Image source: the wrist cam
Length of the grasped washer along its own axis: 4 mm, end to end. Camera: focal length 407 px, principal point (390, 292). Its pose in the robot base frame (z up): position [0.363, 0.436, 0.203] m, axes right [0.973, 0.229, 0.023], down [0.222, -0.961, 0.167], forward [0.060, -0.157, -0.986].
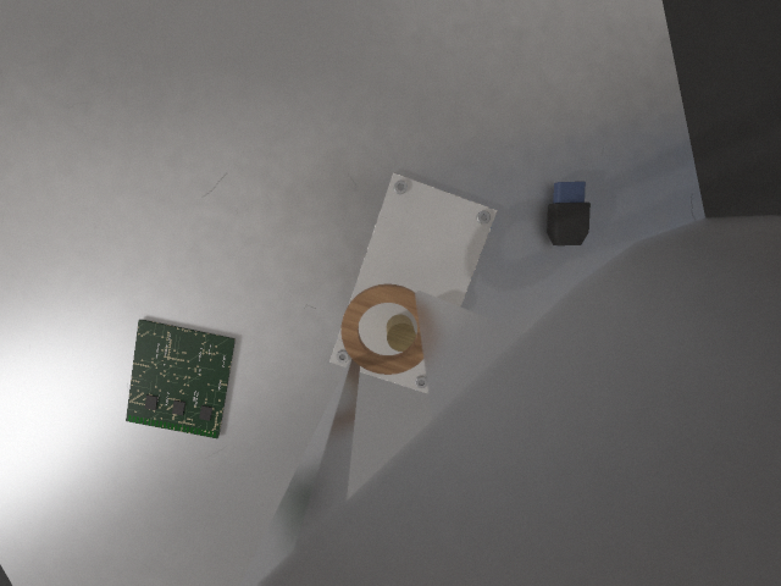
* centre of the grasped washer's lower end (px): (387, 328)
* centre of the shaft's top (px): (401, 337)
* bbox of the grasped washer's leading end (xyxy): [342, 283, 433, 369]
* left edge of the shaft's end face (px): (386, 337)
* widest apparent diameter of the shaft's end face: 29 px
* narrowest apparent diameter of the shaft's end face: 28 px
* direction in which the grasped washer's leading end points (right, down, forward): [0.00, -0.26, 0.97]
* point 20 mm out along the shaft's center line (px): (403, 350)
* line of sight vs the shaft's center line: 16°
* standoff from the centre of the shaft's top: 20 mm
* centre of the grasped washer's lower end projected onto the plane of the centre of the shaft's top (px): (387, 317)
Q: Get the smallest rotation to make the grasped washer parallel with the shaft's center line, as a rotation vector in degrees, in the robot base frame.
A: [-5, 0, 0]
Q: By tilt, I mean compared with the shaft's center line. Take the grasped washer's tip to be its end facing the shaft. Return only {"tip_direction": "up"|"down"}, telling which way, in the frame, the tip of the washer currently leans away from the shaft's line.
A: {"tip_direction": "up"}
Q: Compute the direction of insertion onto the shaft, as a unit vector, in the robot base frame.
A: [0.00, 0.00, -1.00]
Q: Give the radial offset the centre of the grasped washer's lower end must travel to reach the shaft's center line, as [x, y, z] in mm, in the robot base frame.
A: [8.6, -7.9, 0.0]
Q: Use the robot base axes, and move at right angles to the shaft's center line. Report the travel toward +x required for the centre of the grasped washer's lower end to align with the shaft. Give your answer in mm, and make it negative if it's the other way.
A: 9
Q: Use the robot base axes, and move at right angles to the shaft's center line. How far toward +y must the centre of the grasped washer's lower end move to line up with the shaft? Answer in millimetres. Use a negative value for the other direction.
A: -8
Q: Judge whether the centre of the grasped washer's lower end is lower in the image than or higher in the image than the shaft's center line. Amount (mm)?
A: higher, 10 mm
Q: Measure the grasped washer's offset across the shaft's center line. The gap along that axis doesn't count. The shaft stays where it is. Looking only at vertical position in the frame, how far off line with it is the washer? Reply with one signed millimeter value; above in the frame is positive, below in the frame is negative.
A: +10 mm
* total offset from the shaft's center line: 12 mm
